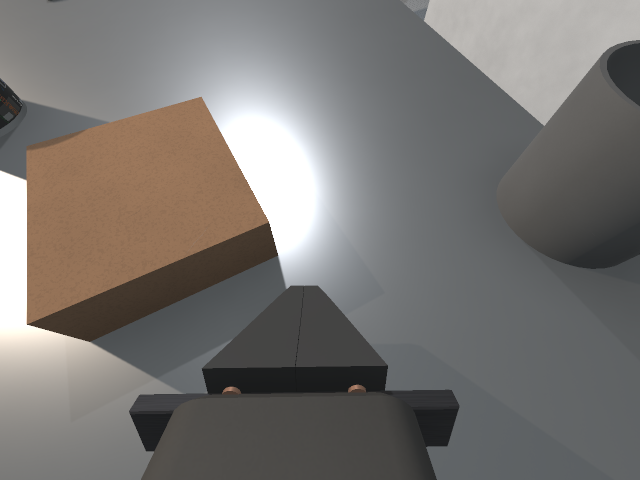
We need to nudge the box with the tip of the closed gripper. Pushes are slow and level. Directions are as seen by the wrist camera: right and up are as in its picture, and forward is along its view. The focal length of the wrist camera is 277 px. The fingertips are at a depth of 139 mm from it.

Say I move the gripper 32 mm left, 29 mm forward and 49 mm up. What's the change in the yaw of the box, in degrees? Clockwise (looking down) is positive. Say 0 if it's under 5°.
-13
